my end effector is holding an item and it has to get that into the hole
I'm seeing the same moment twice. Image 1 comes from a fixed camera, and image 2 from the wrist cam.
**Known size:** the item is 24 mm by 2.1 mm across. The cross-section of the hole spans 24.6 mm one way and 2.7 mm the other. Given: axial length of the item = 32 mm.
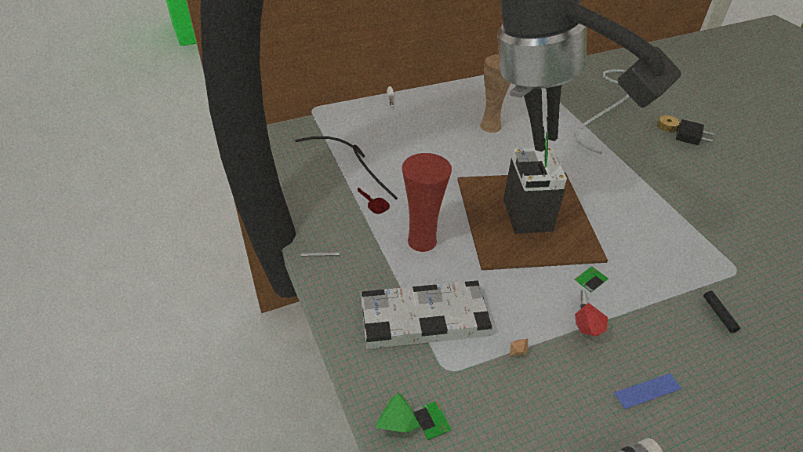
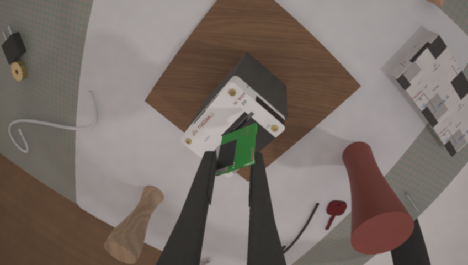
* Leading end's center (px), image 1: (546, 161)
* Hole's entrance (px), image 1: (541, 169)
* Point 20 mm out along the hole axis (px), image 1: (545, 155)
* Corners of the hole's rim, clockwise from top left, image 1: (537, 163), (540, 163), (545, 176), (543, 176)
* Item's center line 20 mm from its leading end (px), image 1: (546, 146)
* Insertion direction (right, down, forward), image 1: [-0.02, 0.72, 0.70]
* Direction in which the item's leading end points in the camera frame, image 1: [0.15, 0.77, 0.62]
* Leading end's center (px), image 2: (239, 130)
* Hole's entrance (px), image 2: (240, 124)
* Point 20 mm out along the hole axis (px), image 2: (235, 140)
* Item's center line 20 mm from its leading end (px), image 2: (236, 153)
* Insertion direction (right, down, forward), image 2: [0.18, -0.49, 0.85]
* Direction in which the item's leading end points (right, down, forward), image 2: [0.11, -0.65, 0.75]
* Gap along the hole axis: 14.5 mm
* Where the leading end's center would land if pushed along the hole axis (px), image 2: (242, 119)
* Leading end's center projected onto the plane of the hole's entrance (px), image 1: (543, 171)
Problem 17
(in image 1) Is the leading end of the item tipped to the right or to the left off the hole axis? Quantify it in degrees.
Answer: Right, 11.0°
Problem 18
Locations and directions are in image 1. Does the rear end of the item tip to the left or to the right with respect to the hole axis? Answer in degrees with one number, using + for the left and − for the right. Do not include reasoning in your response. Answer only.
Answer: 11.0
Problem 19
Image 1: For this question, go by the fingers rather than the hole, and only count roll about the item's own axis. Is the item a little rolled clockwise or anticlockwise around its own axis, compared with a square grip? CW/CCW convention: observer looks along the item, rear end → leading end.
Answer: Anticlockwise
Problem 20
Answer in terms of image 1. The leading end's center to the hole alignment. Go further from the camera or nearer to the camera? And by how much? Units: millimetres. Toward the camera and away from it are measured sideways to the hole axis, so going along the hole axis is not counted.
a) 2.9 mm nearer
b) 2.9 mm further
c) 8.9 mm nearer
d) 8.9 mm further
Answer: b
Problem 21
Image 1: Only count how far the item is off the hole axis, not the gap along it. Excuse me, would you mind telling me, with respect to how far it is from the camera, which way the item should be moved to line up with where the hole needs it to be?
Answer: Farther from the camera
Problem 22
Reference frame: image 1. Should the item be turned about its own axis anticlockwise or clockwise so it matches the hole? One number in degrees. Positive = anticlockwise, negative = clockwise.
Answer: 20.5
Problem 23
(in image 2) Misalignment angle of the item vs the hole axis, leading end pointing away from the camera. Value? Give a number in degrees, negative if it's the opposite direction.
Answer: -9.4
